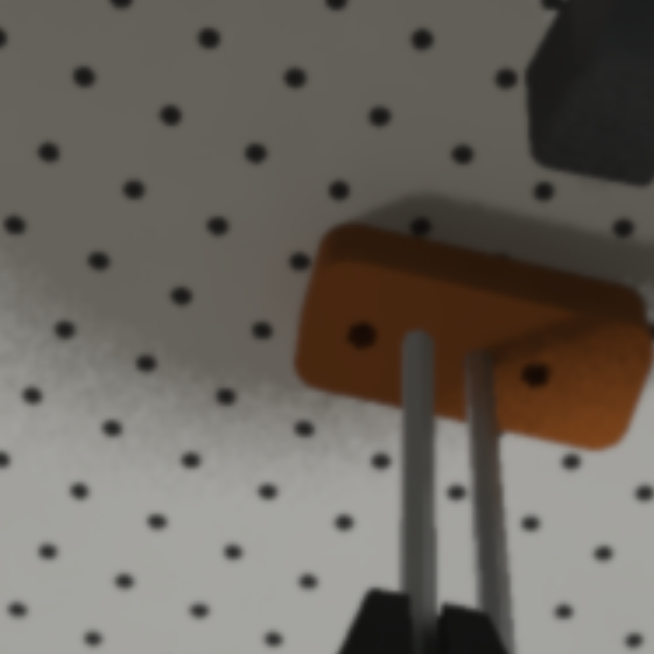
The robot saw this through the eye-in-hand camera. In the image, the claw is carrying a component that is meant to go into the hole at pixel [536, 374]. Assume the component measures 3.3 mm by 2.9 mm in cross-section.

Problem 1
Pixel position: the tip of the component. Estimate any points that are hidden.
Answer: (417, 341)
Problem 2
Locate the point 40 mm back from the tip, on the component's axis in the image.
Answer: (417, 612)
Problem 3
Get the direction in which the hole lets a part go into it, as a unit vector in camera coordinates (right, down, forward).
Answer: [0.00, -0.39, 0.92]
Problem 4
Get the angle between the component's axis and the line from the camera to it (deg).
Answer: 32°
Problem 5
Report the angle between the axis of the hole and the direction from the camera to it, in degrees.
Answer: 34°
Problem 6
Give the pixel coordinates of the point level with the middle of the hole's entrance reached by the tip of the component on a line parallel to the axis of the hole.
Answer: (417, 281)
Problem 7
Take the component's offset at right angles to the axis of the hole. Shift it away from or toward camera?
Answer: Away
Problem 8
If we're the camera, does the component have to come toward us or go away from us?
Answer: away from us
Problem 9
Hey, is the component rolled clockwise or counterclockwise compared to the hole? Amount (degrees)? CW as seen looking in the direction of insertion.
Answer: Unclear from this view: probably between 15° clockwise and 18° counterclockwise. I'd look again from closer, or from another side.
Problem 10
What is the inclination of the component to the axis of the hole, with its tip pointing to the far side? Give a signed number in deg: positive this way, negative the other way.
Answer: 0
